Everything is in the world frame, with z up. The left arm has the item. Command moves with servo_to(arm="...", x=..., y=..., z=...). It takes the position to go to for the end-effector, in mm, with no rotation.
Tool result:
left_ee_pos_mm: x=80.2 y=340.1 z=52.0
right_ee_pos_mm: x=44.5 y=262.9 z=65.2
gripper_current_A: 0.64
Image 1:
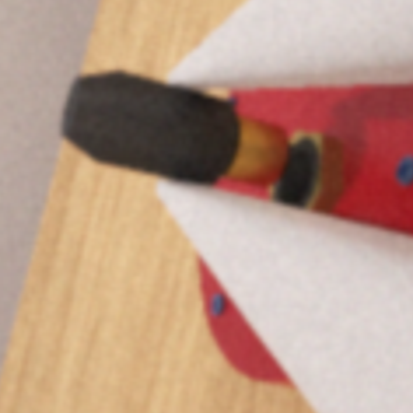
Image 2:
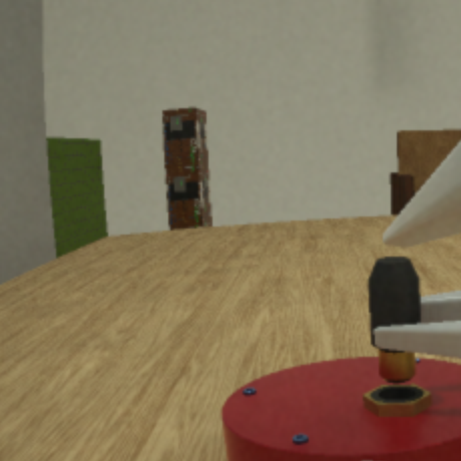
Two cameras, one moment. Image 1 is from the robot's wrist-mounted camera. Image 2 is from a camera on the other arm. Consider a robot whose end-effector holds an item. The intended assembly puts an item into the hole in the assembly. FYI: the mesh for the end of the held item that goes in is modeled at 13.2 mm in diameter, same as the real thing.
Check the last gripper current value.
0.64 A
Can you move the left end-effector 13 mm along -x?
servo_to(arm="left", x=67.2, y=340.1, z=52.0)
